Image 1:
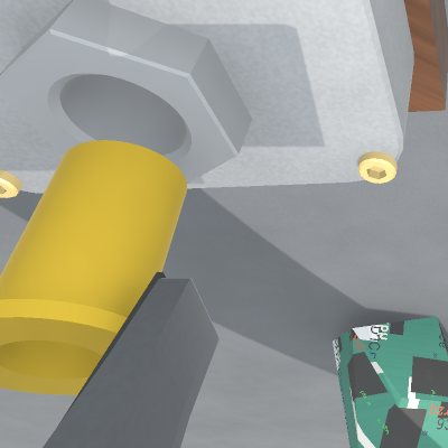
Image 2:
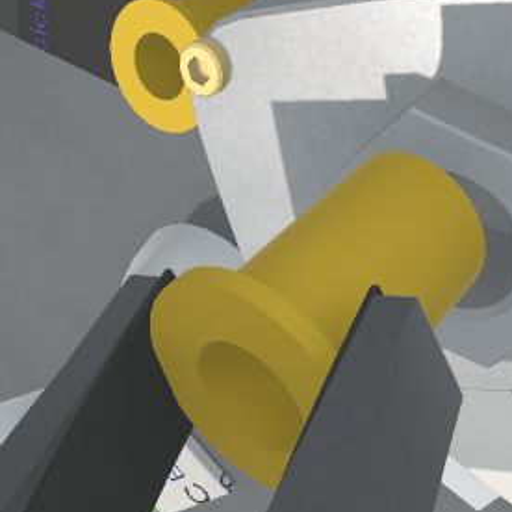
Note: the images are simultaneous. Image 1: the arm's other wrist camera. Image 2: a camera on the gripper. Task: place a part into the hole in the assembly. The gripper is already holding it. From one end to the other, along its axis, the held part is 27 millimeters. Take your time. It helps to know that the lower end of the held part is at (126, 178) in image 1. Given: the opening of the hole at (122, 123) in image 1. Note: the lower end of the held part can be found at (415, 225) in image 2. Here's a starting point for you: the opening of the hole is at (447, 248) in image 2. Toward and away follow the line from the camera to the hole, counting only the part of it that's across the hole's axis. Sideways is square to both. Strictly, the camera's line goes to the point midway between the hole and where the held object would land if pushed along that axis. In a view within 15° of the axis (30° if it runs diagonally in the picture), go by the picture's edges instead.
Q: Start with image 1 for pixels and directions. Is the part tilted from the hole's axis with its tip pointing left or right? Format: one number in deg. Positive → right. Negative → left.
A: -4
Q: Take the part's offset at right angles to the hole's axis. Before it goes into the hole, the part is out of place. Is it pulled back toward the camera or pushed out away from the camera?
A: Pushed out
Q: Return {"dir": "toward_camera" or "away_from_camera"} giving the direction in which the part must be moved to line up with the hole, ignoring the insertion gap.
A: {"dir": "toward_camera"}
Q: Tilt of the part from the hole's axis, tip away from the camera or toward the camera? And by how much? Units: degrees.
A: away, 5°
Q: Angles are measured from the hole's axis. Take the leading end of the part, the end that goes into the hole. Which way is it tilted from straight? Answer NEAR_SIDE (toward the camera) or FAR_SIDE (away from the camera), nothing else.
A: FAR_SIDE
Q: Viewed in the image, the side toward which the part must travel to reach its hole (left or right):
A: Left
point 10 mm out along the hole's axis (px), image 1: (90, 177)
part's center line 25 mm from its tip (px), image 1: (59, 343)
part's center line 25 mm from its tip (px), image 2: (264, 383)
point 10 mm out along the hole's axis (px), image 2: (409, 301)
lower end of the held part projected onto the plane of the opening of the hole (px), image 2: (437, 199)
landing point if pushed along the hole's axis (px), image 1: (141, 150)
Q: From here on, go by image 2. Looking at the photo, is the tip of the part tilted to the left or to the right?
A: To the right.
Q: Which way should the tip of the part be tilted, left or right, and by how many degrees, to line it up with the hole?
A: Left, 4 degrees
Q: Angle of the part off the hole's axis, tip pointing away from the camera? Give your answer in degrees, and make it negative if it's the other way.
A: -5
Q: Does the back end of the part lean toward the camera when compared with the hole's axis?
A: no
